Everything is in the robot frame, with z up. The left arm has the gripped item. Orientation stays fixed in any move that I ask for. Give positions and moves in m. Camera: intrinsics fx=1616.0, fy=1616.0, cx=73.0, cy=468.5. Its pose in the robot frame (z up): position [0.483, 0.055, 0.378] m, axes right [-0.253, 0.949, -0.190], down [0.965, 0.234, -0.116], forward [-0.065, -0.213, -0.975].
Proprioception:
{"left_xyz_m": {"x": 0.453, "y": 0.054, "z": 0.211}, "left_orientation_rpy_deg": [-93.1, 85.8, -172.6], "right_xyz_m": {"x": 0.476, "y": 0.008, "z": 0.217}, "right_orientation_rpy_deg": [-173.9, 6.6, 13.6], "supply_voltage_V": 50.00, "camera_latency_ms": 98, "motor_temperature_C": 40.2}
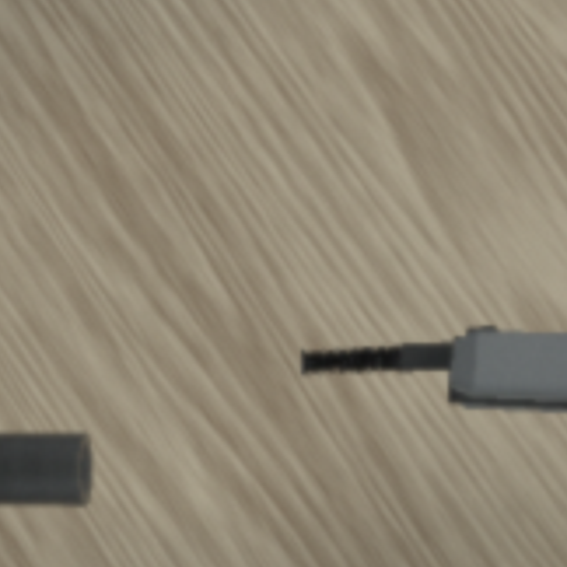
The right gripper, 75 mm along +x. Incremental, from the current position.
{"x": 0.075, "y": 0.000, "z": 0.000}
